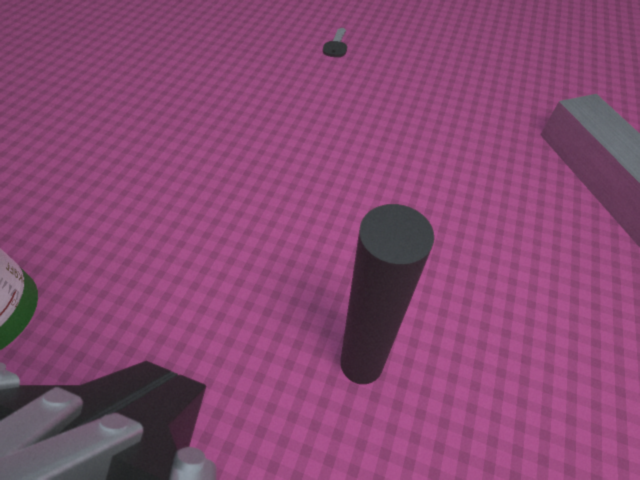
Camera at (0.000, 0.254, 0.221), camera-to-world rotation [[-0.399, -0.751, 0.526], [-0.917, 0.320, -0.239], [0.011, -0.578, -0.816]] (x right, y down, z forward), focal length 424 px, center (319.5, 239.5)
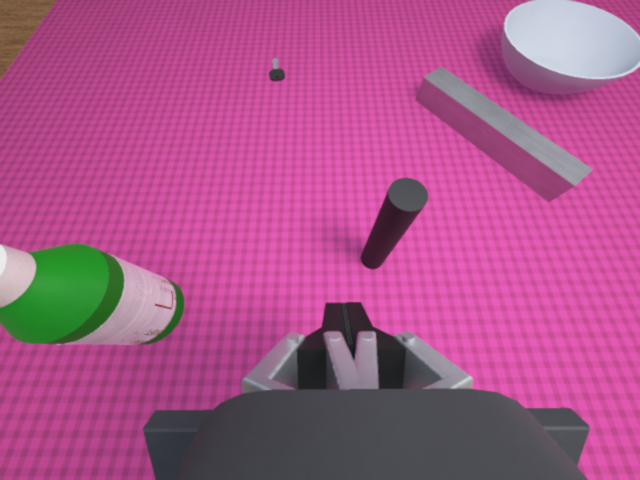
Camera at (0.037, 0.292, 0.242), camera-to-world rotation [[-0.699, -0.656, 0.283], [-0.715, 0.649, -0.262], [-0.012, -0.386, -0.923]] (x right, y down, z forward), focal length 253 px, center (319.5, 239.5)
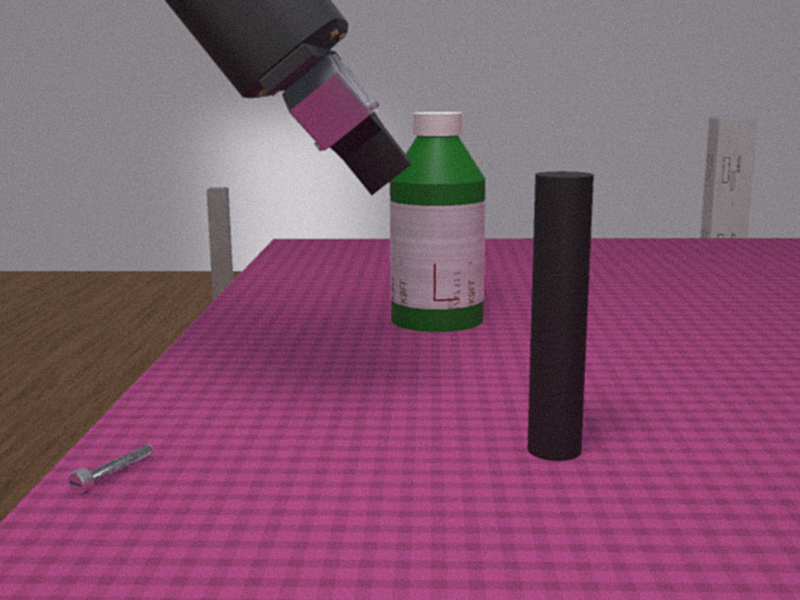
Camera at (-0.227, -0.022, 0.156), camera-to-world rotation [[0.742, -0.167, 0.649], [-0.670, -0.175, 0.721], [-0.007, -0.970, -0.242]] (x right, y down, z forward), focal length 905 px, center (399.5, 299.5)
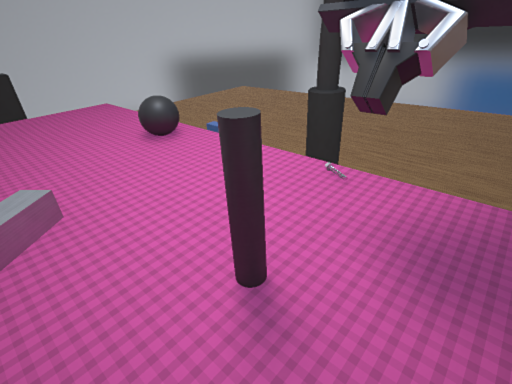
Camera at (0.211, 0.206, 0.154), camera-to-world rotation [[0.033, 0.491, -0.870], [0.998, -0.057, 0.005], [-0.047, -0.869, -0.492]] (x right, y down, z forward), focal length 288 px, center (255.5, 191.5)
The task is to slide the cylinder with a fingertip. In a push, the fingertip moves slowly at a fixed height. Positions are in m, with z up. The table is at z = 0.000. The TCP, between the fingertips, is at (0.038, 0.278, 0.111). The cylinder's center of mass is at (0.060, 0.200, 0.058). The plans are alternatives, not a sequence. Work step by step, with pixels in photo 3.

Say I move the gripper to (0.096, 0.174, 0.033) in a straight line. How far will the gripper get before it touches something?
Path of the gripper's tip: (391, 178) to (660, 372)
Height above the table: 0.111 m to 0.033 m
After 0.075 m, a finger hits the cylinder at (540, 251).
Answer: About 0.075 m

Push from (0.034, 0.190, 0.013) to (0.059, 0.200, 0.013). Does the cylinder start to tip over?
Center of mass: (559, 317)
Path: (532, 446) to (554, 422)
The push is 0.013 m up, and the edge of the base is 0.011 m past the center of mass.
Tipping takes table friction over about 0.8, and most tables have less.
Answer: No.
